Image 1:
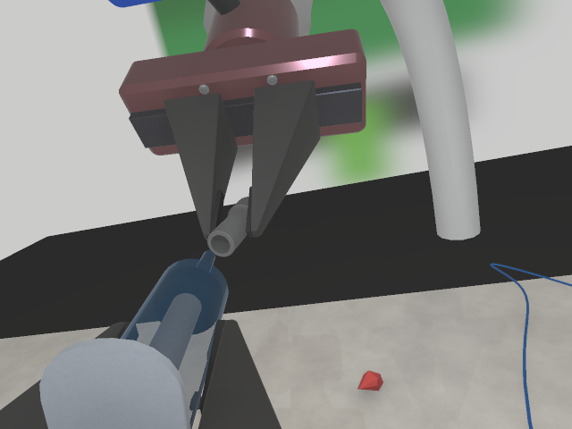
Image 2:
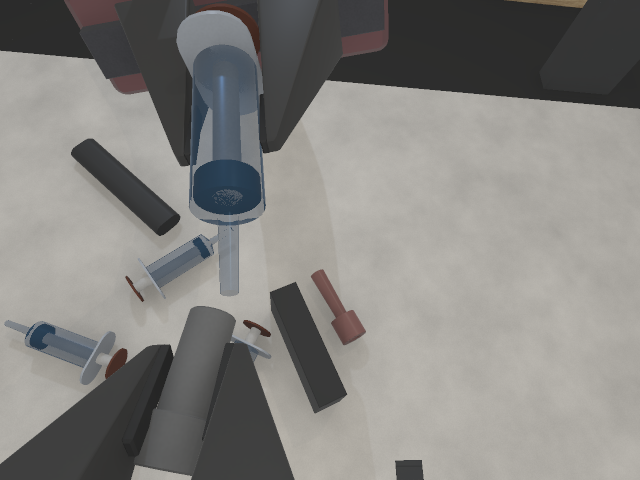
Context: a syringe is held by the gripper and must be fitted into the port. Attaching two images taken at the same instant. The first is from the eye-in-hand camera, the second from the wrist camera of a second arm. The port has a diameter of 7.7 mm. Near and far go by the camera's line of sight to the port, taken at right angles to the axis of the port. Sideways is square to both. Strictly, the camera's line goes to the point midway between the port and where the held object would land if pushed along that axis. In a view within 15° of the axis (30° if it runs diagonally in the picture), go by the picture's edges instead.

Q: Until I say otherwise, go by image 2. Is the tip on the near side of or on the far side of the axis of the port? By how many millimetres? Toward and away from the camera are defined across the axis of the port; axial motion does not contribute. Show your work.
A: Image 2: tip at (229, 293), port at (213, 314)
Image 1: tip at (209, 256), port at (220, 244)
Let g be the gap along the axis, d the offset away from image 2's camera, and s the offset to the right in image 2
s ≈ 2.1 mm
In image 2 it looks 5.9 mm out along the axis: 0.96 g - 0.29 d = 5.9
In image 1 it looks -0.1 mm across the axis (right is positive): 0.91 d - 0.41 s = -0.1
Solving: g = 6.4 mm, d = 0.8 mm
So: 0.8 mm to the far side
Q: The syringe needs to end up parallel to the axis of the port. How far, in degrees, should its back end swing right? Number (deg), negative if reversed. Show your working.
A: Tip at (229, 293)
50 mm back along its center line: (226, 134)
If it were straight, that would be at (274, 142)
The difference has a component of 48.3 px left
At about 3.42 px/mm, that's 48.3 / 3.42 = 14.1 mm
Its back end leans asin(14.1 / 50) = 16° that way, so its tip points right
So: 16
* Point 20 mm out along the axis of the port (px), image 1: (194, 272)
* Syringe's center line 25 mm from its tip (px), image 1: (193, 290)
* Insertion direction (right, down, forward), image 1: [0.26, -0.38, 0.89]
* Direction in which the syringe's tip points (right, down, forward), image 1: [-0.01, -0.31, 0.95]
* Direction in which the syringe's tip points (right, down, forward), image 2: [0.11, 0.89, -0.45]
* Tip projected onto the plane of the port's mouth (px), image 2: (222, 317)
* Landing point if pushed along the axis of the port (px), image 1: (216, 247)
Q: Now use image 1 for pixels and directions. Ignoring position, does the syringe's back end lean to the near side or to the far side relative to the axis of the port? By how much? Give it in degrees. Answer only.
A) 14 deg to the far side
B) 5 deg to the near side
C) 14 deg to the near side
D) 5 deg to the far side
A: C
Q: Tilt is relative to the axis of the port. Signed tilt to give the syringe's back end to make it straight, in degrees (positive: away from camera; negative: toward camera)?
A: +14°
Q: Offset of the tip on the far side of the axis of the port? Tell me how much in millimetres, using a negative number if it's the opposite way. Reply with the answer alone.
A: 2.3
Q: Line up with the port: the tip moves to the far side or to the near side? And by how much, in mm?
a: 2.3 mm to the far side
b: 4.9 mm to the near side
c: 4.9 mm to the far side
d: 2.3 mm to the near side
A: d
